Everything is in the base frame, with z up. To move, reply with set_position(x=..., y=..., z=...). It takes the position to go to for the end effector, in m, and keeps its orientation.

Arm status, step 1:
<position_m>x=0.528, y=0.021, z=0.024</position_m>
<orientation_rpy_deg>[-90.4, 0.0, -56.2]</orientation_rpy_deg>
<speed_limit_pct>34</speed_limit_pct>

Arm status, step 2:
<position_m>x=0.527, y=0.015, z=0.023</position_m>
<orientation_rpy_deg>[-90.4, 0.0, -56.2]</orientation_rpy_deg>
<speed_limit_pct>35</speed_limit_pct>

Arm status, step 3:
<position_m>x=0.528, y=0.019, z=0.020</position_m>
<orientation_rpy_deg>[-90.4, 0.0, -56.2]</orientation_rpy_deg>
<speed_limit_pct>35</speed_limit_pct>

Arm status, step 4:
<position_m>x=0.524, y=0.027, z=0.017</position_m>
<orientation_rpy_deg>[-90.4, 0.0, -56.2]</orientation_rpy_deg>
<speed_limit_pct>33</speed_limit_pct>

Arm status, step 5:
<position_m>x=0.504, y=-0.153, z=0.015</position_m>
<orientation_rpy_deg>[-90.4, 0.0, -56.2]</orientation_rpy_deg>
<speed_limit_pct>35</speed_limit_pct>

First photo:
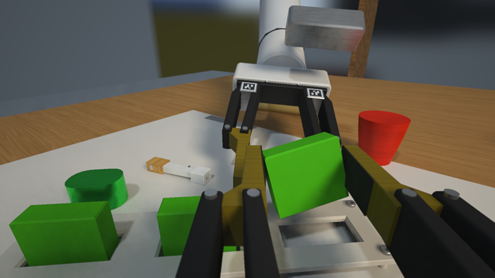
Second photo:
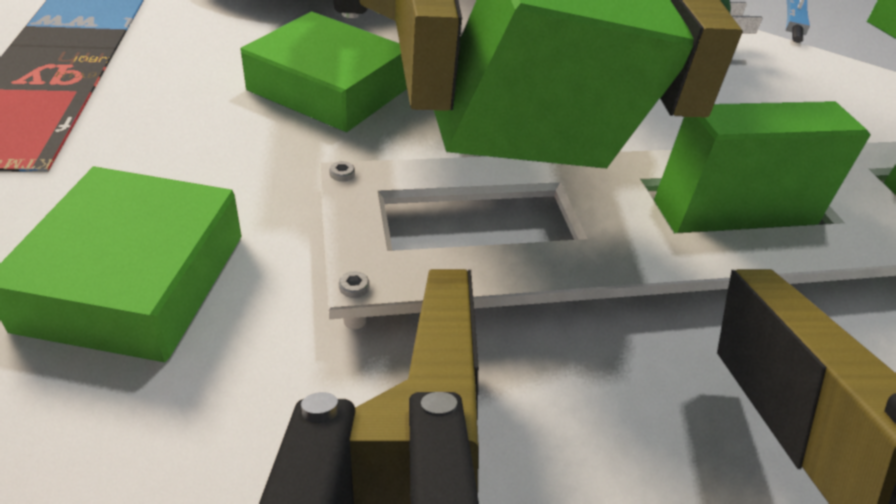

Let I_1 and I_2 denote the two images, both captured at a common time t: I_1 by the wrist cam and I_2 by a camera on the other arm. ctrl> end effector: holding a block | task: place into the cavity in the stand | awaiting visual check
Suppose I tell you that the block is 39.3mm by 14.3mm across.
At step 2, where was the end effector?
x=0.527, y=0.015, z=0.023
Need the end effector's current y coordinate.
-0.153
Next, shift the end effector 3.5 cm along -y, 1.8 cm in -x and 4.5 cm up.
set_position(x=0.486, y=-0.188, z=0.060)
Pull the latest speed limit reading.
35%
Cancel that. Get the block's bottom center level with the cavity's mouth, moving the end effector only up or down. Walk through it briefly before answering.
Now at x=0.504, y=-0.153, z=0.015
Move by x=0.000, y=0.000, z=-0.021
x: 0.504 + 0.000 = 0.504
y: -0.153 + 0.000 = -0.153
z: 0.015 - 0.021 = -0.006
Final answer: set_position(x=0.504, y=-0.153, z=-0.006)
